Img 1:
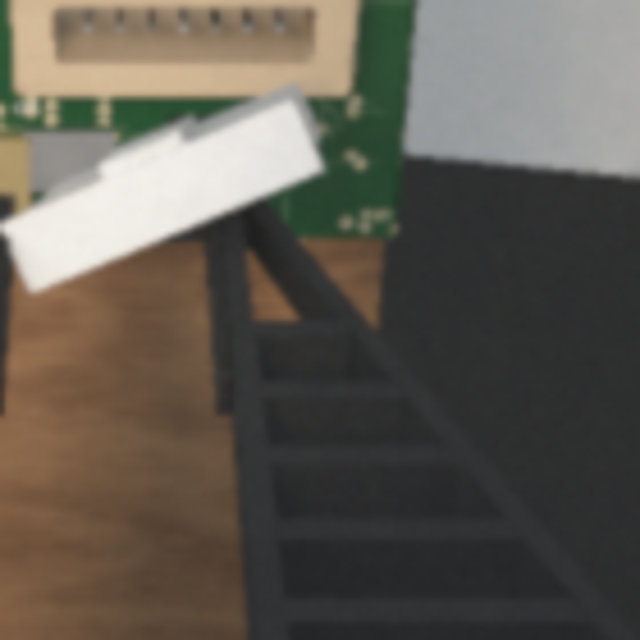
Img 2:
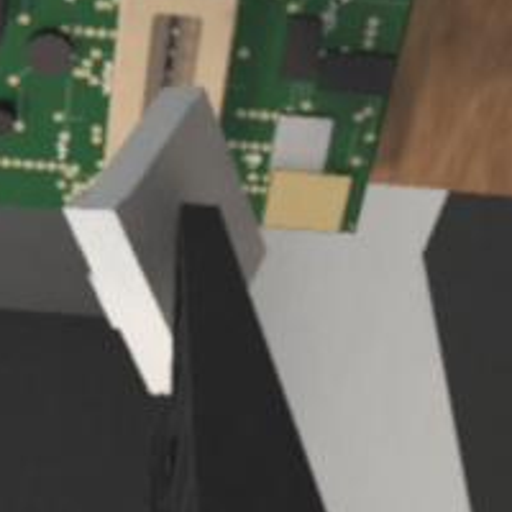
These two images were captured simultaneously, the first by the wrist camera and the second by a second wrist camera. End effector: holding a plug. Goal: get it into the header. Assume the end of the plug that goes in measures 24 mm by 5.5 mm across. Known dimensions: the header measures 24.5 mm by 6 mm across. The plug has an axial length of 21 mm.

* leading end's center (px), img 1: x=186, y=161
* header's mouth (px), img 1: x=184, y=35
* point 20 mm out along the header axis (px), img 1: x=191, y=149
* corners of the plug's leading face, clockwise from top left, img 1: x=53, y=185, x=297, y=80, x=322, y=137, x=78, y=240
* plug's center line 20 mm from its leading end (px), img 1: x=161, y=195
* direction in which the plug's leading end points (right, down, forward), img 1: [0.14, -0.12, 0.98]
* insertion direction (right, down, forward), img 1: [0.00, -0.53, 0.85]
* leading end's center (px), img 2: x=217, y=171
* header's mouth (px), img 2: x=167, y=100
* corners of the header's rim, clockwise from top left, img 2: x=153, y=12, x=204, y=17, x=180, y=180, x=133, y=176
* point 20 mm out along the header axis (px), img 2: x=167, y=206
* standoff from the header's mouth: 13.0 mm
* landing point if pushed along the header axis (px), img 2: x=213, y=105
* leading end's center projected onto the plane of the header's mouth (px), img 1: x=182, y=88
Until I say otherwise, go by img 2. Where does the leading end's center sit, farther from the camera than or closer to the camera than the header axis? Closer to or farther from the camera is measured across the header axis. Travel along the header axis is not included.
farther
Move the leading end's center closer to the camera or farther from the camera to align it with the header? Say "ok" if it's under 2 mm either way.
ok
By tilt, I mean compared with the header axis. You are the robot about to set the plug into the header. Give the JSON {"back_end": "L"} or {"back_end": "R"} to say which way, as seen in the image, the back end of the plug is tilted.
{"back_end": "L"}
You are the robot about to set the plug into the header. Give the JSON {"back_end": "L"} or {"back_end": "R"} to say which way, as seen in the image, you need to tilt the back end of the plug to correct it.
{"back_end": "R"}
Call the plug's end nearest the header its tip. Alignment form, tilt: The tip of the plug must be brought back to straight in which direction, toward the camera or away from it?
The tip must be brought back 5° away from the camera.
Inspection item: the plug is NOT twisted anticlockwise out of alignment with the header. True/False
False
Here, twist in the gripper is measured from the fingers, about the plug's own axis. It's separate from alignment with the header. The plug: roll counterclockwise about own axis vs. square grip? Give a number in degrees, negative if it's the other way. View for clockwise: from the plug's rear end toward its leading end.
24
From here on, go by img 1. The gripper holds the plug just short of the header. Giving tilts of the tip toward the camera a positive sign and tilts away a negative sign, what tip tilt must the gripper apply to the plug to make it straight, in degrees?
+25°
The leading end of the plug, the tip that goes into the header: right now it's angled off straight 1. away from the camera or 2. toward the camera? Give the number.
1
